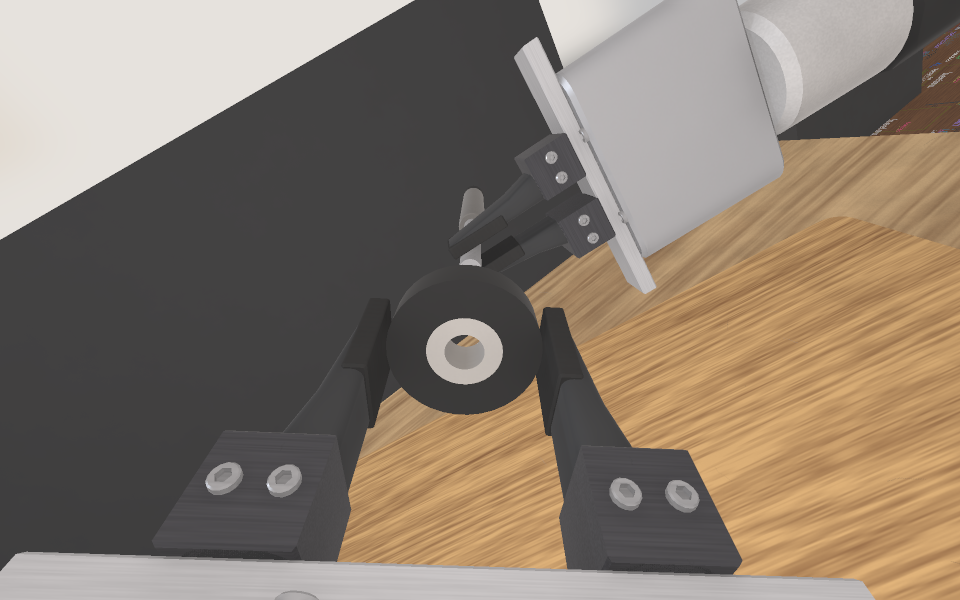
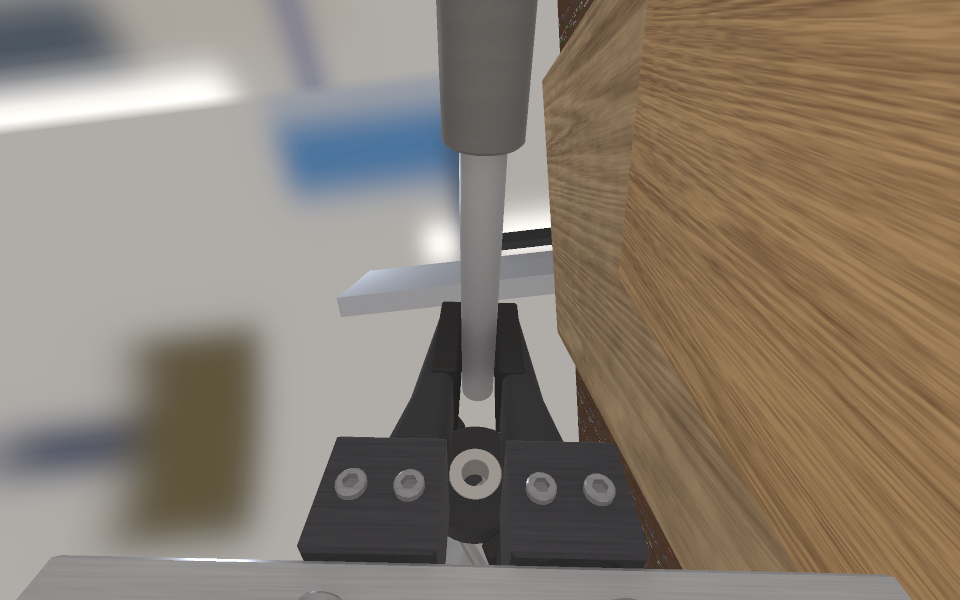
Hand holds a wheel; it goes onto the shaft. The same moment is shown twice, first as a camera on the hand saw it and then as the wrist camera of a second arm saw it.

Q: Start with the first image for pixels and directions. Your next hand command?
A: It's lined up and straight, so slide it straight on.
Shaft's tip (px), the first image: (470, 269)
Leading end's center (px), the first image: (465, 331)
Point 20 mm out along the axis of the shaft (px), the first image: (469, 291)
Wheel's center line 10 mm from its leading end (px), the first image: (464, 351)
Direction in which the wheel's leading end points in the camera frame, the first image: [-0.01, -0.41, 0.91]
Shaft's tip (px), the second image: (477, 388)
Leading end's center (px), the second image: (475, 472)
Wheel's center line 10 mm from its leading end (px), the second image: (474, 486)
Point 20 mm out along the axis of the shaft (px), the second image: (476, 430)
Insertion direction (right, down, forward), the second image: [0.02, -0.77, -0.64]
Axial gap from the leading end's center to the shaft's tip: 46 mm
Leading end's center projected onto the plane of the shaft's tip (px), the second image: (477, 386)
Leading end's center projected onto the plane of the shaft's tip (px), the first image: (468, 270)
